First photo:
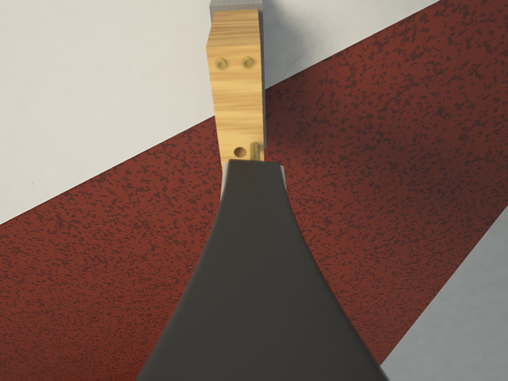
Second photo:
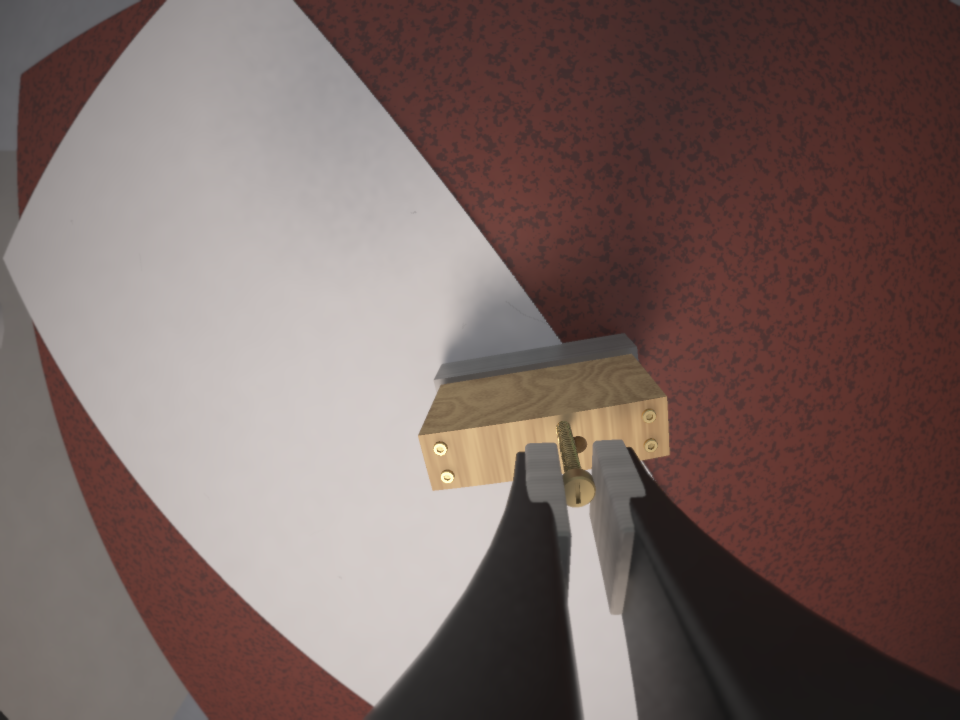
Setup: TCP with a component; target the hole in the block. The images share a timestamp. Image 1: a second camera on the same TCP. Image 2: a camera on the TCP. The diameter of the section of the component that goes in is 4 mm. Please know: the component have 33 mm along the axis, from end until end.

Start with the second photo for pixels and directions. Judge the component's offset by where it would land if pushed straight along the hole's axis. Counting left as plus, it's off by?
2.7 mm
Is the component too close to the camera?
Yes.
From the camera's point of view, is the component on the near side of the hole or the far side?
The near side.
